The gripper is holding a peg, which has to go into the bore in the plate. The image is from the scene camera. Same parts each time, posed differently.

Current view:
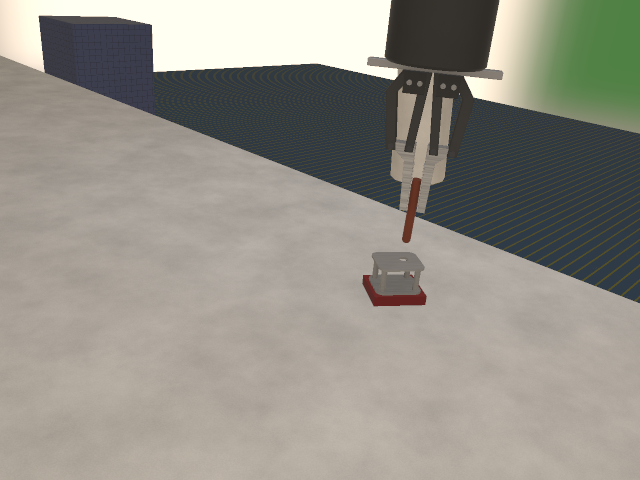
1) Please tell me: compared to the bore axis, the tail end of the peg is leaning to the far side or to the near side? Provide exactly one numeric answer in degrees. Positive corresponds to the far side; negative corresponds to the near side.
-3

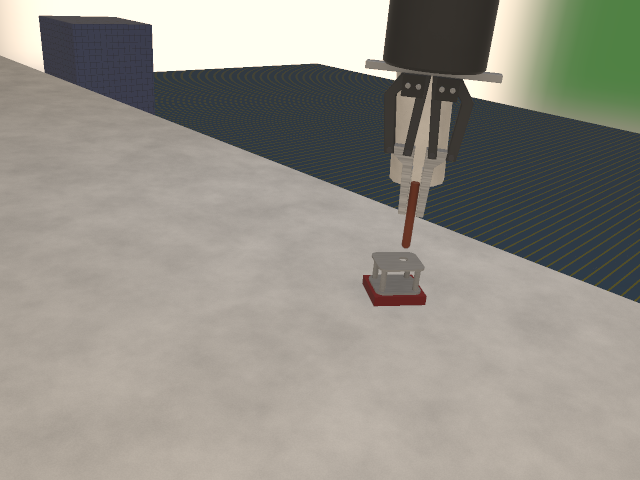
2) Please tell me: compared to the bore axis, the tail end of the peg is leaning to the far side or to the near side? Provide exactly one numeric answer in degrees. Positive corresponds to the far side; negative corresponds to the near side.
0
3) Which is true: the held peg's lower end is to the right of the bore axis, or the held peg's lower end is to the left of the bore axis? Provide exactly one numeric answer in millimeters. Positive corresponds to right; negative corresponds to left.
0.0

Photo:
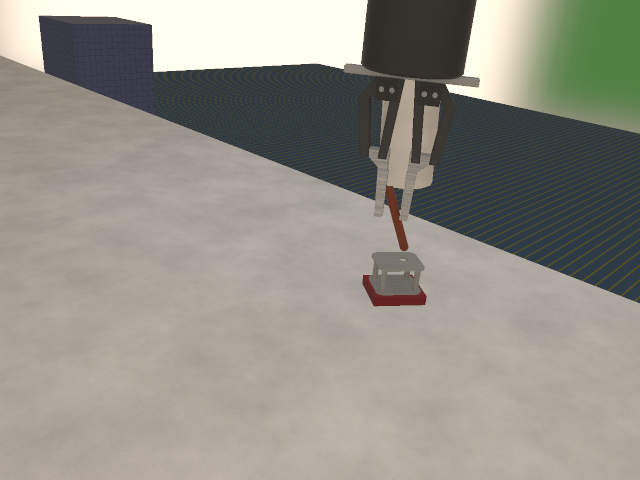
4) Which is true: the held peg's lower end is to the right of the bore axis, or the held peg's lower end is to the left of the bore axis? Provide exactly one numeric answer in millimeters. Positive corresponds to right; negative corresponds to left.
0.0

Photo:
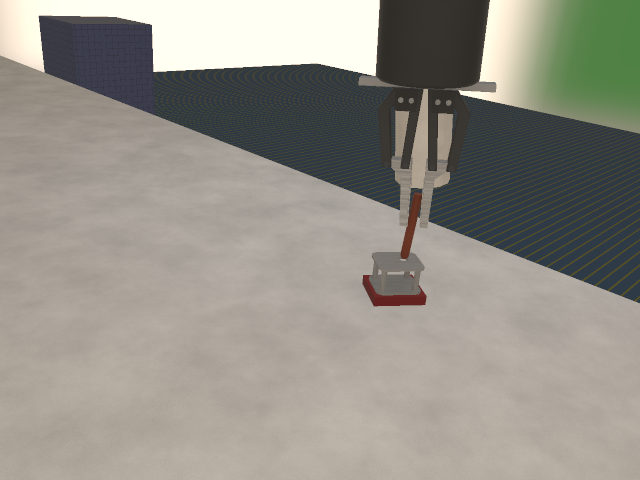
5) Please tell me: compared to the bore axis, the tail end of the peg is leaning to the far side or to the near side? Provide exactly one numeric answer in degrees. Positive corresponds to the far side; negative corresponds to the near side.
1

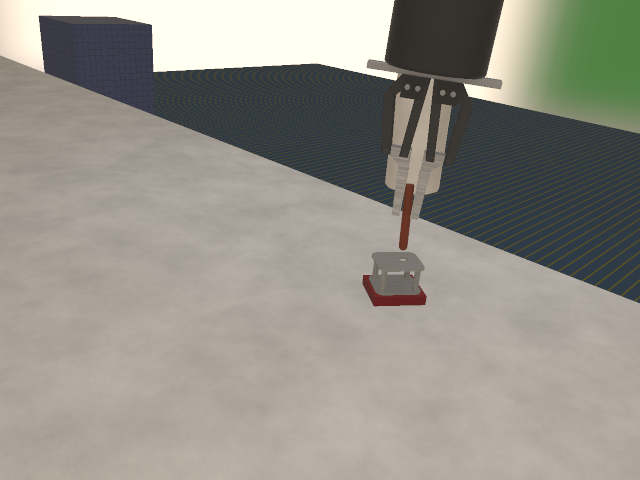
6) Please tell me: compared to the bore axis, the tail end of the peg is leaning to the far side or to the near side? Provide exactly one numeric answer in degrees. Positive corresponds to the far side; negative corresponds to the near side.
-1
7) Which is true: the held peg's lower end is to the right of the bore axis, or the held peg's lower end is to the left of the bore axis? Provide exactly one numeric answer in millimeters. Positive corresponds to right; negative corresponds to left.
-2.0

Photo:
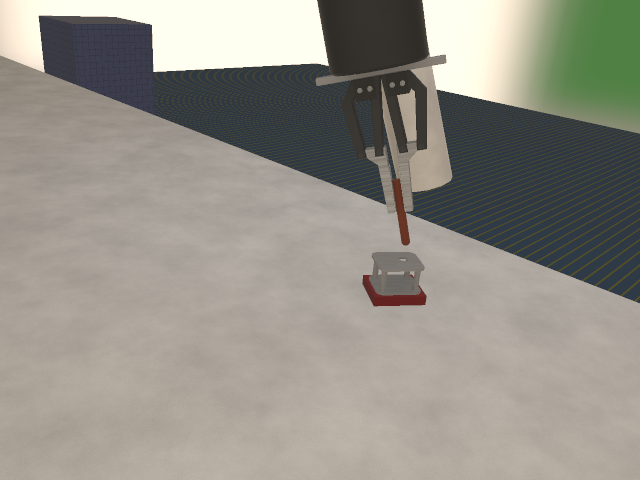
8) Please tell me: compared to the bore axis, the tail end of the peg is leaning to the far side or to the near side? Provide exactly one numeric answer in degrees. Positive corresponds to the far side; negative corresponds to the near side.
1
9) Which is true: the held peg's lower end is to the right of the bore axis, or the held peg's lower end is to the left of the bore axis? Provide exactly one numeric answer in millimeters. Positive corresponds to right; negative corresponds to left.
0.4

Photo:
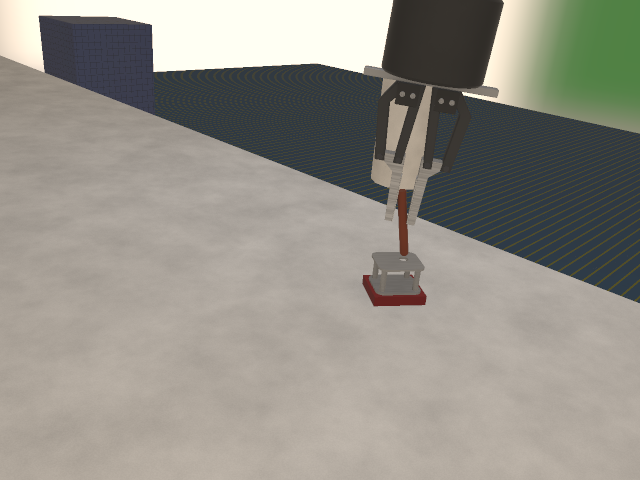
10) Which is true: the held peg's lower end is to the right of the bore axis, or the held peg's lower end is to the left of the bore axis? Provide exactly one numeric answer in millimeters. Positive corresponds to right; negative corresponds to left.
0.1

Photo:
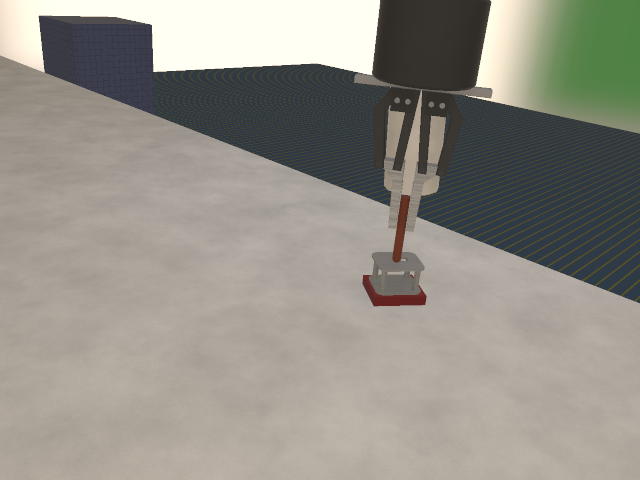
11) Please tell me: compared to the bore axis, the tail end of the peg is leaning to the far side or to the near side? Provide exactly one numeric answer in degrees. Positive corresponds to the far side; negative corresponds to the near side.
0
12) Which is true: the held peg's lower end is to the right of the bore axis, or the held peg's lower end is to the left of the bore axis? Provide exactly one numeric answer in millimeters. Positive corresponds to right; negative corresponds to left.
-6.1
